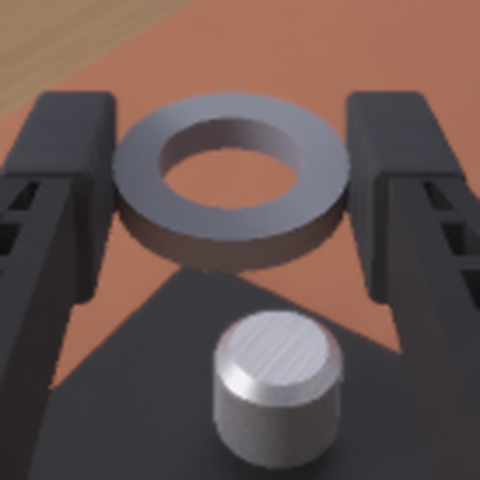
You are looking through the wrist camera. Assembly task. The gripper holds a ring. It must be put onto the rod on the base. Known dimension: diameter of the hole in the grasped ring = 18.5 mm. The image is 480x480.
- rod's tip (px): (278, 346)
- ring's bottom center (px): (231, 193)
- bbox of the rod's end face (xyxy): [229, 311, 327, 384]
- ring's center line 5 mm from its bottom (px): (231, 161)
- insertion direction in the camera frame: [0.00, 0.89, 0.45]
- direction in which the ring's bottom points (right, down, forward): [0.00, 0.89, 0.45]
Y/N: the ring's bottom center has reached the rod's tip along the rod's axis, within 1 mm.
no
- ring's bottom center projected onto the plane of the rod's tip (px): (231, 364)
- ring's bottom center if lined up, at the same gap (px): (282, 177)
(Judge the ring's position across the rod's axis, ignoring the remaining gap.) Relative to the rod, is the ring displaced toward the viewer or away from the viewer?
Toward the viewer
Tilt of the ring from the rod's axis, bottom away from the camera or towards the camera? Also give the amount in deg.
0.0 degrees
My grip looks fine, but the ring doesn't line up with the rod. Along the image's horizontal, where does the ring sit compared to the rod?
To the left of it.
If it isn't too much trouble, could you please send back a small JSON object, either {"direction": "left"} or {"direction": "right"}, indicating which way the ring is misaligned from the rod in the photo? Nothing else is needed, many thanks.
{"direction": "left"}
